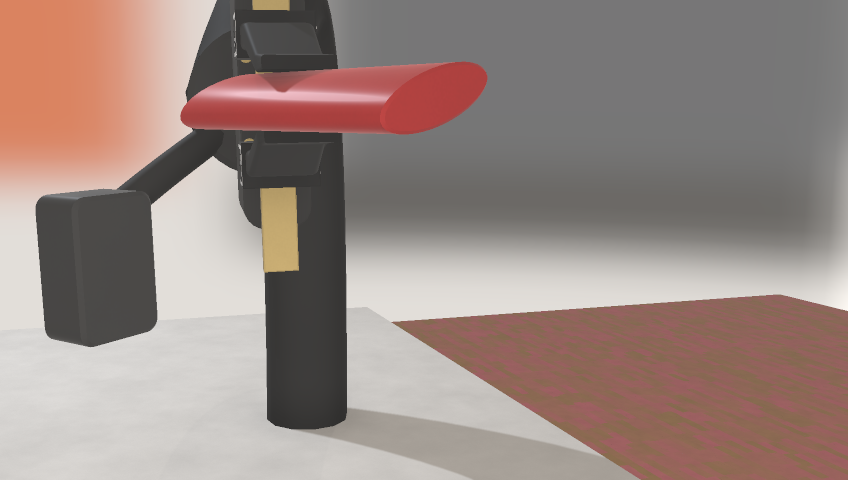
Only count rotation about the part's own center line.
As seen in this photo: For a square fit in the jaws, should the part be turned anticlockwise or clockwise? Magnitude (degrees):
17 degrees clockwise

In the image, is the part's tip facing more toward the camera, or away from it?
Toward
